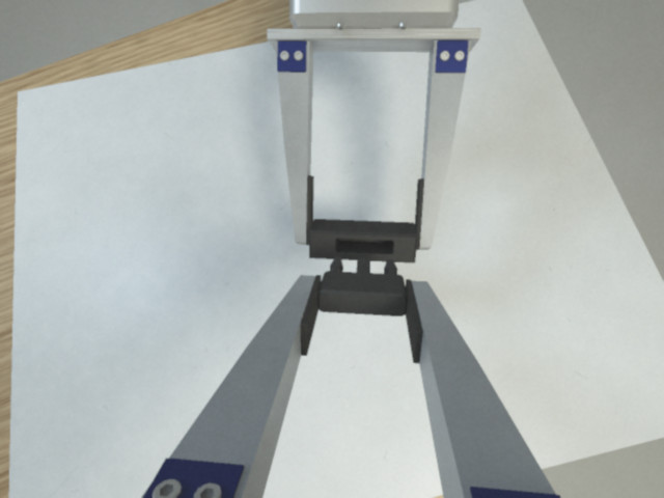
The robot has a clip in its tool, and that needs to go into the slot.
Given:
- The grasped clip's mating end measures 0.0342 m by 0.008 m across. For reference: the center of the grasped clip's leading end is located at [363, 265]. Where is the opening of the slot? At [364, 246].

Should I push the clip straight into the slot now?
Yes. It's lined up and straight, so push it straight in.
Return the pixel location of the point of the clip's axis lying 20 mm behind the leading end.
[362, 281]
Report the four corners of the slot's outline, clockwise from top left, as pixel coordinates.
[335, 238], [394, 240], [393, 254], [335, 251]
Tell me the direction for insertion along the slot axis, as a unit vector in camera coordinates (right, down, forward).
[0.09, -0.35, 0.93]
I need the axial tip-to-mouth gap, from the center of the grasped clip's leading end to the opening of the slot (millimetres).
29.1
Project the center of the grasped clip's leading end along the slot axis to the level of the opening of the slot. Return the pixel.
[364, 246]
